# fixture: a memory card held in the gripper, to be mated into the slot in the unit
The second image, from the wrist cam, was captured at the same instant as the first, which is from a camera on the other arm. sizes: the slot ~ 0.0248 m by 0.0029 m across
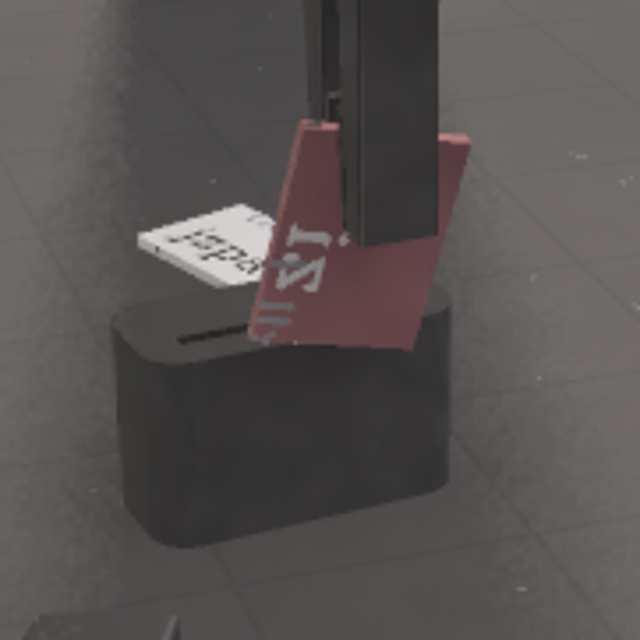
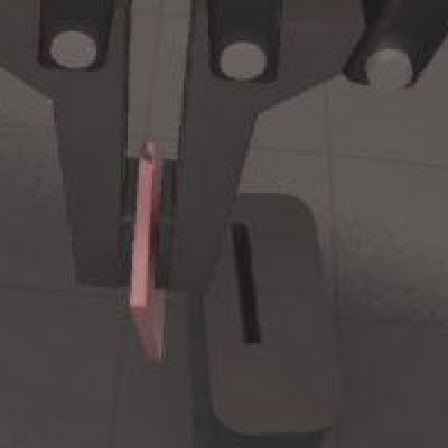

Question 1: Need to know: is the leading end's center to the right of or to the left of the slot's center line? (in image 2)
left
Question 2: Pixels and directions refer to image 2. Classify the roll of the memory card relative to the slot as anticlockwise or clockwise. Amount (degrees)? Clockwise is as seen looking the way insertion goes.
clockwise, 5.2 degrees
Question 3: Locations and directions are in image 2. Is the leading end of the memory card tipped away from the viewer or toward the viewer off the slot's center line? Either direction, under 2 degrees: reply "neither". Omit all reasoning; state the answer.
away
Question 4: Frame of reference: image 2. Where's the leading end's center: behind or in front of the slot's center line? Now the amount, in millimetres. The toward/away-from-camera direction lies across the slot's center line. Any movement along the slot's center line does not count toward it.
in front, 7 mm
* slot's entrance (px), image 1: (260,323)
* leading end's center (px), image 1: (330,342)
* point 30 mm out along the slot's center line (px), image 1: (253,124)
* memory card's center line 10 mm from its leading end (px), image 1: (347,278)
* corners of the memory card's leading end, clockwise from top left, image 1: (246,334), (407,343), (412,350), (251,342)
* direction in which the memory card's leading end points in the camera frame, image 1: [-0.25, 0.83, 0.49]
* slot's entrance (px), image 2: (245,279)
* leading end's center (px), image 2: (158,291)
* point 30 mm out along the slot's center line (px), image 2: (272,176)
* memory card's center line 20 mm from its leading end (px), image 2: (149,251)
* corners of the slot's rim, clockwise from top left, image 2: (231,222), (246,222), (260,342), (243,342)
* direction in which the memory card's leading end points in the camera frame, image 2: [0.11, 0.40, 0.91]
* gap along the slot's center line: 3 mm
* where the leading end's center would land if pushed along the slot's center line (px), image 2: (157,300)
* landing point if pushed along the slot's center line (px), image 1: (330,361)
